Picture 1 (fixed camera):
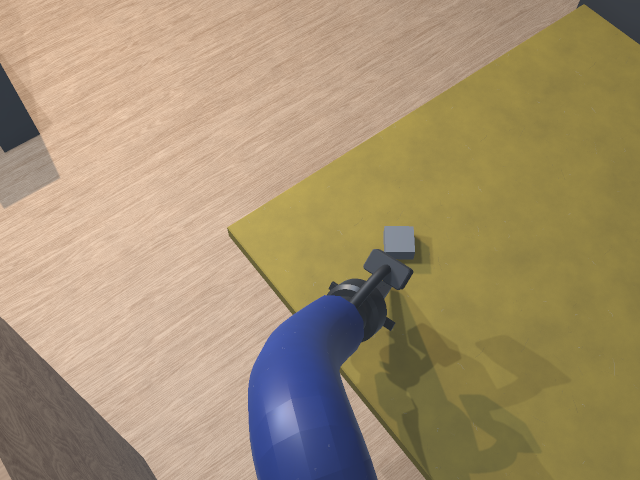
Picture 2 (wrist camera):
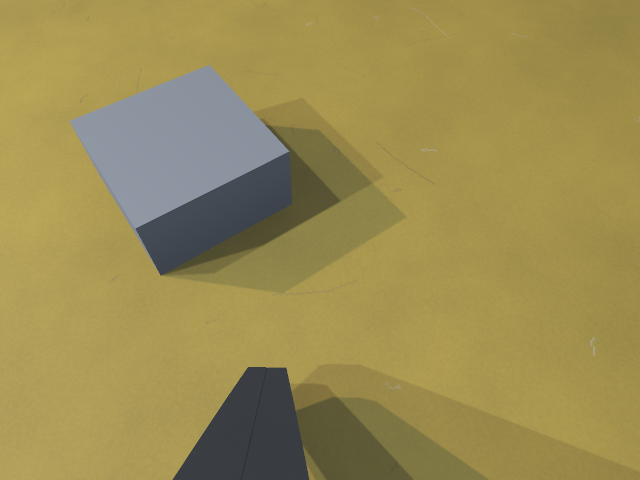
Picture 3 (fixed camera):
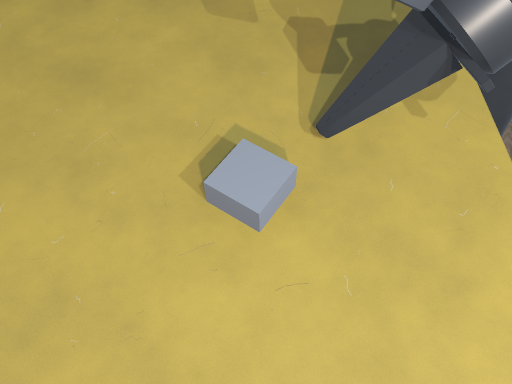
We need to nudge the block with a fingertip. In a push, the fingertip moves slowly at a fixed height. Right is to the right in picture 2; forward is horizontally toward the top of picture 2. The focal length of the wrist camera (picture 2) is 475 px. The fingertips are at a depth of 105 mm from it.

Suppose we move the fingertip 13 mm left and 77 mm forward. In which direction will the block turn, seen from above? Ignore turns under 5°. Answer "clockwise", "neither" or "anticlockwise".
anticlockwise

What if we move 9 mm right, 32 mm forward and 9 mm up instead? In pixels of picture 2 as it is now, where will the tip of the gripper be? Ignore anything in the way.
[311, 242]

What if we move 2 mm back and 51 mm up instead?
[238, 284]
